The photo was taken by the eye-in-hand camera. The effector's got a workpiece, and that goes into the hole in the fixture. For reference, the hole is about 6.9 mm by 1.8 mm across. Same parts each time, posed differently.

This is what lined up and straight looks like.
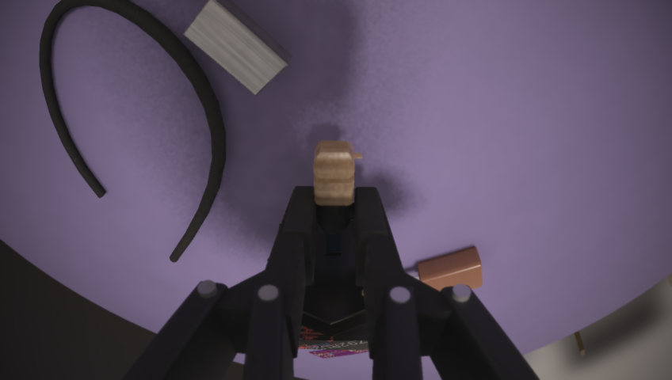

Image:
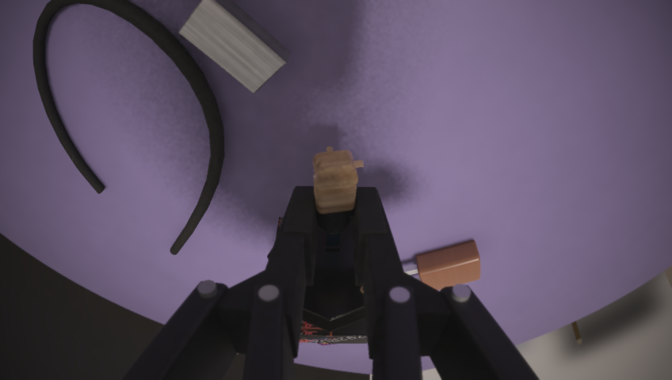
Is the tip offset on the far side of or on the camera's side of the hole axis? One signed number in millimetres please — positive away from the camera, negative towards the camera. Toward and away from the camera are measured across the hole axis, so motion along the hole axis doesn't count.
2
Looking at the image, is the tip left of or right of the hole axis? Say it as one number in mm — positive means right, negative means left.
0
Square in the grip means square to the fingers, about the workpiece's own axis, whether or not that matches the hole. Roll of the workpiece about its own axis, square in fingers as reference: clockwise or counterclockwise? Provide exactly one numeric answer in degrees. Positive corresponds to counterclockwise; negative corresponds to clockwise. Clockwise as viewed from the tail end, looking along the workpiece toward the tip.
10
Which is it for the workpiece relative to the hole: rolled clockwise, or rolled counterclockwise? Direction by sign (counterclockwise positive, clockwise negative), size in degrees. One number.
10
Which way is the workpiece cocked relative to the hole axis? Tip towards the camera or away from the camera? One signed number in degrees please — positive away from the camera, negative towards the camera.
6
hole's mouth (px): (332, 249)
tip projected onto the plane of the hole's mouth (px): (333, 247)

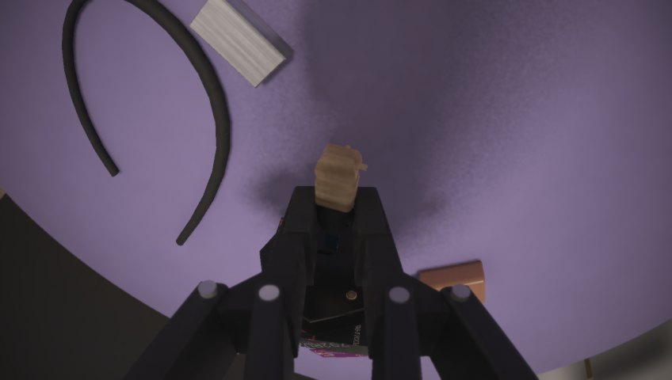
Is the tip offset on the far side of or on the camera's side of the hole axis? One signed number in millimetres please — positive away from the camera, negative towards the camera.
2
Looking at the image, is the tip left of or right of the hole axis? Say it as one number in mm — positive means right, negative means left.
2
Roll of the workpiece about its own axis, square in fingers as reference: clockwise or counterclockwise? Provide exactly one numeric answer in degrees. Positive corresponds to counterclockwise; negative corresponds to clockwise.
-16
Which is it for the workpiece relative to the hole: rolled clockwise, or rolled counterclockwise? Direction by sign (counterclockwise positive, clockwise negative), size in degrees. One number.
-8
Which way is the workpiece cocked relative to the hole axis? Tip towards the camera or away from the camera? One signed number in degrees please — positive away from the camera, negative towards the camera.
5
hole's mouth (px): (325, 252)
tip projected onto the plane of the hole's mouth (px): (330, 248)

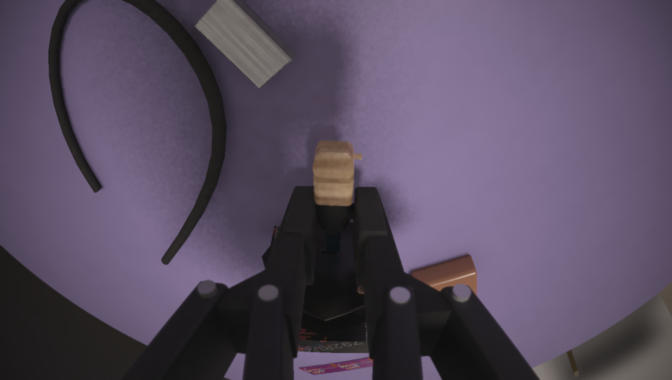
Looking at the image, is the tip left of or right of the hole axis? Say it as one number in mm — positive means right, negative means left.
2
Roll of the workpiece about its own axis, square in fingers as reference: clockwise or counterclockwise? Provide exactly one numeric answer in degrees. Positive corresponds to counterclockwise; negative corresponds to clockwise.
-3
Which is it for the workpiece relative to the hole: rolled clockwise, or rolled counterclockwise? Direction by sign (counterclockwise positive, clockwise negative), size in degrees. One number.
-3
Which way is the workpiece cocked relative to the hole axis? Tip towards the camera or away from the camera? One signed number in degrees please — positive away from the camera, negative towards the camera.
5
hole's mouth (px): (328, 252)
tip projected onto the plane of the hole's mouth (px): (333, 252)

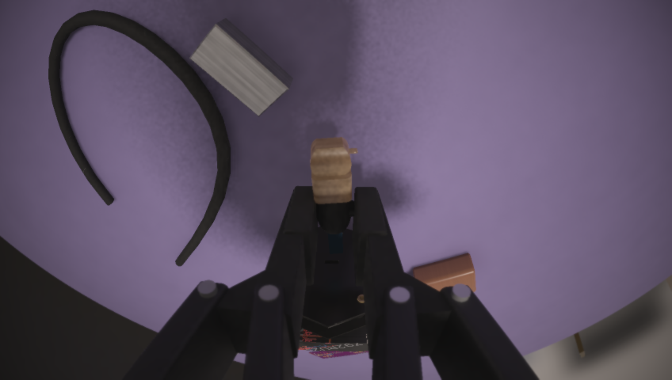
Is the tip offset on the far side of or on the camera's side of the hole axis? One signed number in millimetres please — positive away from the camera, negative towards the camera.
-3
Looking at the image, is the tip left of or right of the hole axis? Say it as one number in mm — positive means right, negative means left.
2
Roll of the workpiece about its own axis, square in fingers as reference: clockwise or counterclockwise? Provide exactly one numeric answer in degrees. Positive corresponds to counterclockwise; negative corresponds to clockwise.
4
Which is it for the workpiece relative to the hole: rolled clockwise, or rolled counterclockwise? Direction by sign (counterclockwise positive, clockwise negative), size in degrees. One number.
4
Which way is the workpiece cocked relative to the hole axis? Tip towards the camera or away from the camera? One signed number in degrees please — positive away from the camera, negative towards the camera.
-3
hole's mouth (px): (331, 261)
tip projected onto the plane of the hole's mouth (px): (336, 267)

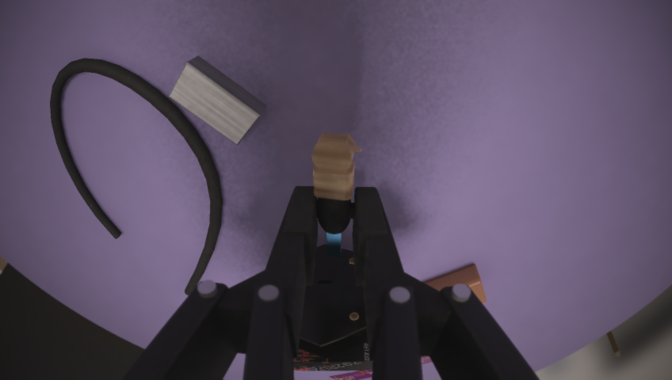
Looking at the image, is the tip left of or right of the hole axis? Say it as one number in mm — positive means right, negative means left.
6
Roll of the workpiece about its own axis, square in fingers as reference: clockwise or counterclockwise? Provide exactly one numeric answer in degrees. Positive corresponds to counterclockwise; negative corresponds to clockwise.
-10
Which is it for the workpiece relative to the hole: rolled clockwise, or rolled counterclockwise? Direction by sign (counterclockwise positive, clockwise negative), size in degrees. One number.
-10
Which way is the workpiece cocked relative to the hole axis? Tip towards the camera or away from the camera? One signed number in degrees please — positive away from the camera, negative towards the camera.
-3
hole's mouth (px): (324, 281)
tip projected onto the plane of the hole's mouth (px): (337, 279)

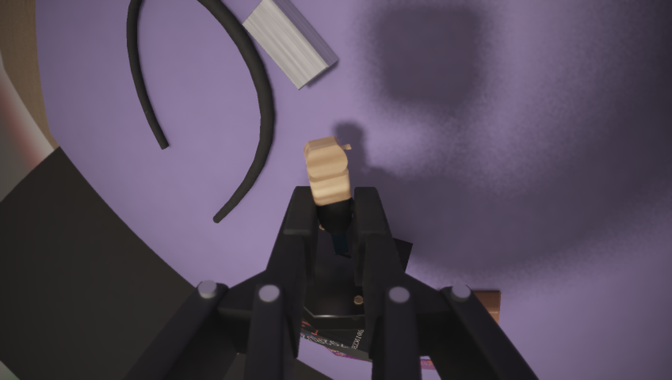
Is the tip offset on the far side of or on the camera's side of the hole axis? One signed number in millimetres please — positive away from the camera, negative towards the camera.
-3
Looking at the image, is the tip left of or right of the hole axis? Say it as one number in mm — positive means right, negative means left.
-1
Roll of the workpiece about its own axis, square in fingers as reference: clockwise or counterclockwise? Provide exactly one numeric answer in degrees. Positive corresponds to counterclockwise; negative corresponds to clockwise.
13
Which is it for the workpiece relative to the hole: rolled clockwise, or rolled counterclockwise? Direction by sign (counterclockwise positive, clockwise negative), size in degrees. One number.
34
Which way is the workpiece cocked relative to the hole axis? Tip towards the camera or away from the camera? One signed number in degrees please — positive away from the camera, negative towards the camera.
-3
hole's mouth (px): (344, 254)
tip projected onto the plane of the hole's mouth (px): (341, 259)

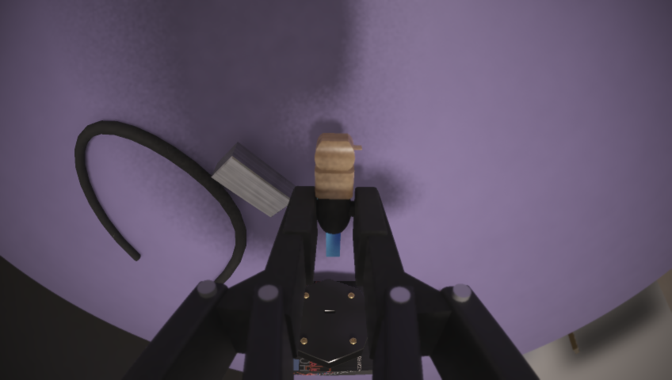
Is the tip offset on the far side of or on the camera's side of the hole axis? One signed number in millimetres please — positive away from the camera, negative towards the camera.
-2
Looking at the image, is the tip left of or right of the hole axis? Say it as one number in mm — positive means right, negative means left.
2
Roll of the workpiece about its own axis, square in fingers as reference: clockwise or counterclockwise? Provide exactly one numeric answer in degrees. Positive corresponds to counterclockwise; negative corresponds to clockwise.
0
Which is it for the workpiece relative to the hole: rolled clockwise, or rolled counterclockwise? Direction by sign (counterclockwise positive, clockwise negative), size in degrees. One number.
-1
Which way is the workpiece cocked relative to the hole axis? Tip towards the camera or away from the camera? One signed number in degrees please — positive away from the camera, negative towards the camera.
-9
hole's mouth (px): (329, 311)
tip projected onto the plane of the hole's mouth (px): (332, 314)
